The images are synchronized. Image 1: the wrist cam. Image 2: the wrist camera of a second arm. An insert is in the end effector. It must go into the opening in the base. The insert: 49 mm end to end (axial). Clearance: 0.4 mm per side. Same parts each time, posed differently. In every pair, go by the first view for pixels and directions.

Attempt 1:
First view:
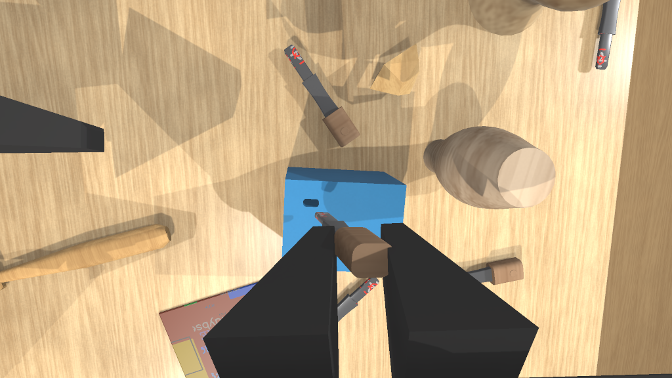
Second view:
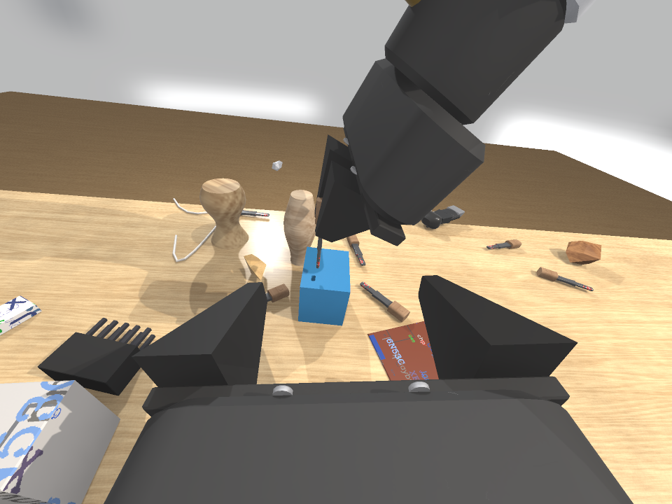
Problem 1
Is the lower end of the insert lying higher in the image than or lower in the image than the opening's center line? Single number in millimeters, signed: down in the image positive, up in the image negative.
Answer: +2.6
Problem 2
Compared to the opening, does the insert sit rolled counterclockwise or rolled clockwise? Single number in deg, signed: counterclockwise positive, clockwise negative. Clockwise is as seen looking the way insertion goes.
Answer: -1.2
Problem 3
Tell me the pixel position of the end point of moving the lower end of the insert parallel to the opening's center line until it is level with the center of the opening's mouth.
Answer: [319, 209]

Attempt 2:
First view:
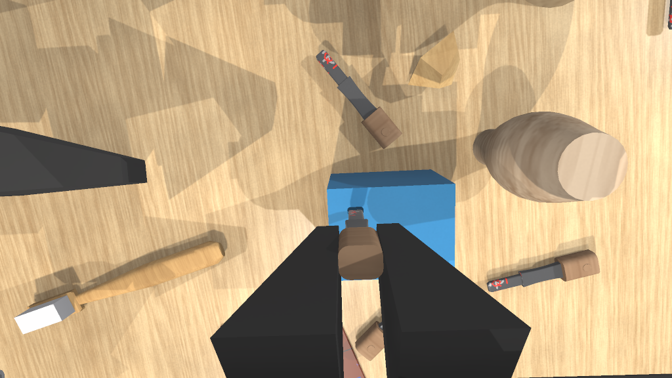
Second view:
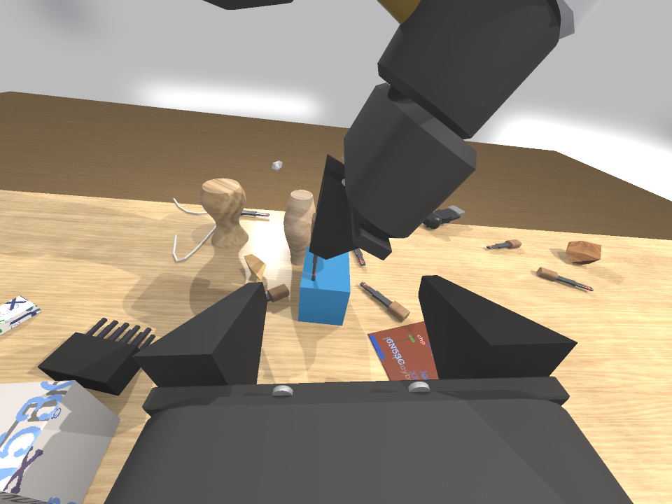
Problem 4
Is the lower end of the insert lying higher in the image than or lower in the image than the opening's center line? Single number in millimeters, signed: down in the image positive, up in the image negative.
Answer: 0.0
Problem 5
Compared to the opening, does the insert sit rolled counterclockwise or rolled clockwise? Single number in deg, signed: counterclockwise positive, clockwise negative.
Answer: 0.0
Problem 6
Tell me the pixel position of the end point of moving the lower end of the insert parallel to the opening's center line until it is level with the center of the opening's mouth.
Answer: [355, 210]

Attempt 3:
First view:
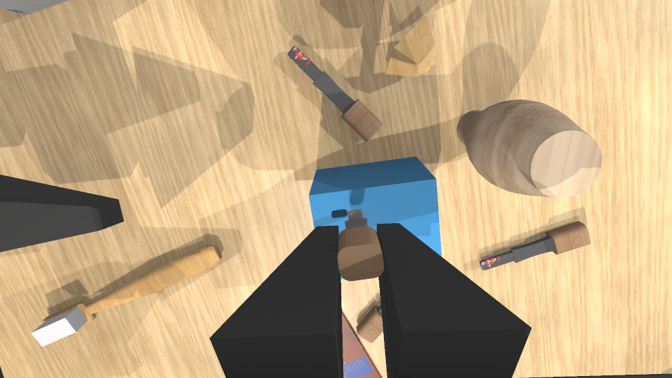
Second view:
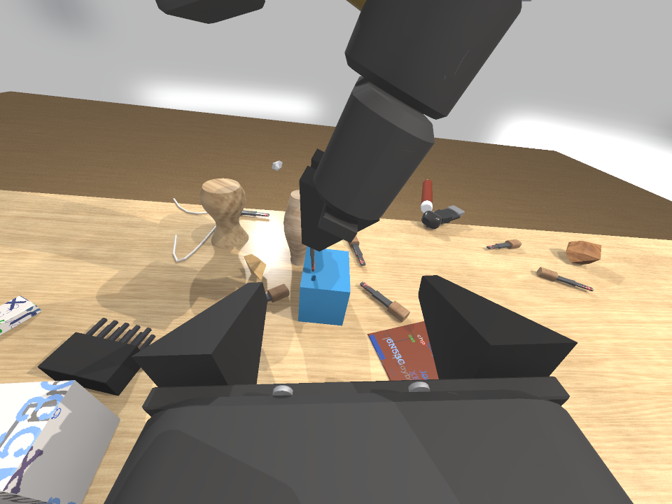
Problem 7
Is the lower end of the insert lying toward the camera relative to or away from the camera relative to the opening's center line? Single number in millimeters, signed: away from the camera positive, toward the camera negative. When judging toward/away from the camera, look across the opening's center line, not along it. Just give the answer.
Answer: -1.4
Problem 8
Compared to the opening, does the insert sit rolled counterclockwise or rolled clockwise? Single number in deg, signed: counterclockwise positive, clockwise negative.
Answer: +0.8
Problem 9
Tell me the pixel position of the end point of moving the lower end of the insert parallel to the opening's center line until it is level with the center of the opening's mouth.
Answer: [354, 209]

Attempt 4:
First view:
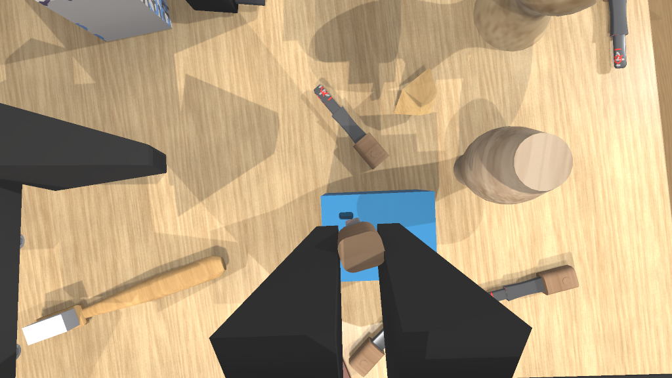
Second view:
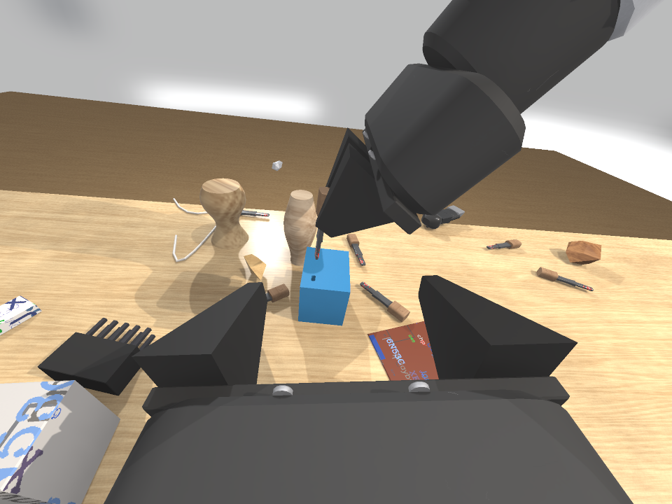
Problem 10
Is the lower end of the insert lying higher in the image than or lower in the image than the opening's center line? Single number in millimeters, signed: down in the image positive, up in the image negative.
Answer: +0.5
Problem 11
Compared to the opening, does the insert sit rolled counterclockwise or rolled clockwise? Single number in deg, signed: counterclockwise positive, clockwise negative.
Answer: +14.0
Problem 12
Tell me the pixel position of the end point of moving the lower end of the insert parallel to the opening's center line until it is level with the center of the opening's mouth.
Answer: [351, 217]

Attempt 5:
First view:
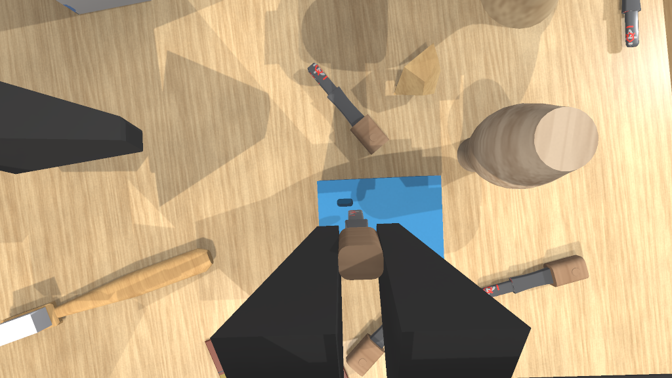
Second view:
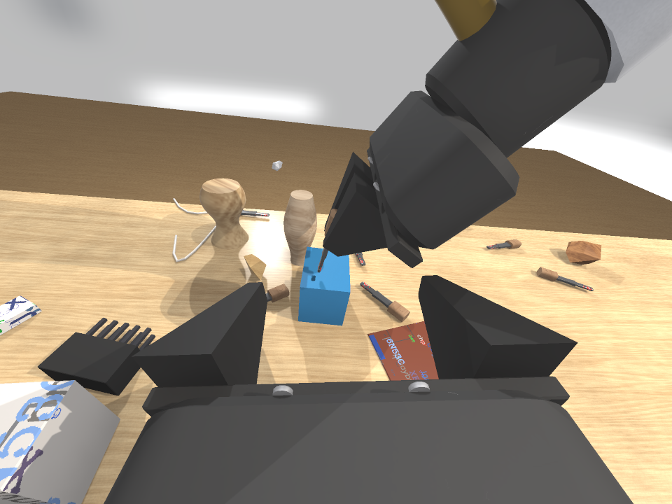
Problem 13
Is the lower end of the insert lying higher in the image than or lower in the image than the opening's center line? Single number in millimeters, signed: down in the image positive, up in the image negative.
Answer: +3.2
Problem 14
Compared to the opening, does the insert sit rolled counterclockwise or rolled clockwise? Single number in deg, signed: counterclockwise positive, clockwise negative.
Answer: 0.0
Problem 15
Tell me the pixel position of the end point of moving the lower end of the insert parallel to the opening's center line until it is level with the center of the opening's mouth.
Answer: [354, 211]

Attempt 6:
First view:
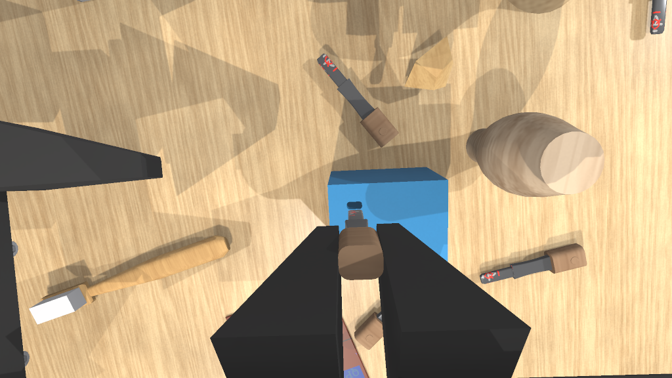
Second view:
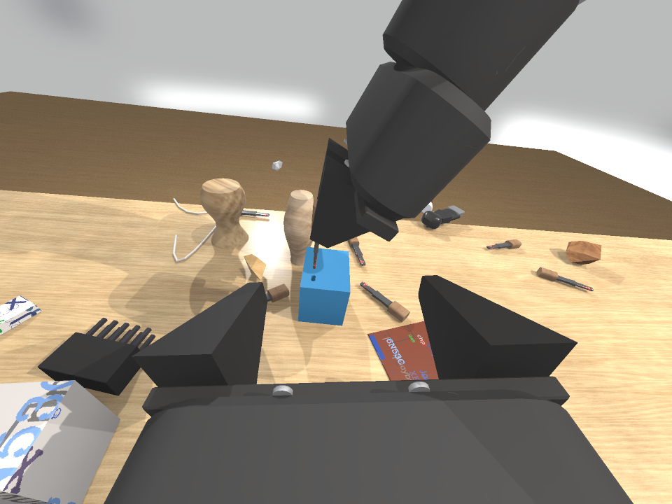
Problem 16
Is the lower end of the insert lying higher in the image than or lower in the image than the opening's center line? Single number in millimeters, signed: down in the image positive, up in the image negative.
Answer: 0.0
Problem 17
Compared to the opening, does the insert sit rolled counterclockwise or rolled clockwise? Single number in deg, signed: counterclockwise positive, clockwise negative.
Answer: 0.0
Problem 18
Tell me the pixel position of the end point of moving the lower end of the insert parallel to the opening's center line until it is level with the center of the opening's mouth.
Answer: [354, 205]
